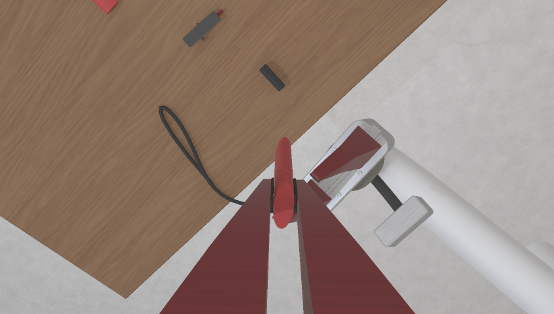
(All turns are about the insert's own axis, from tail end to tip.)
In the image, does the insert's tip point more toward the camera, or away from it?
away
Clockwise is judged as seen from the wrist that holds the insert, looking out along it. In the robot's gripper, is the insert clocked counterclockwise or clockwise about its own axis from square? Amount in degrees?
clockwise, 4°
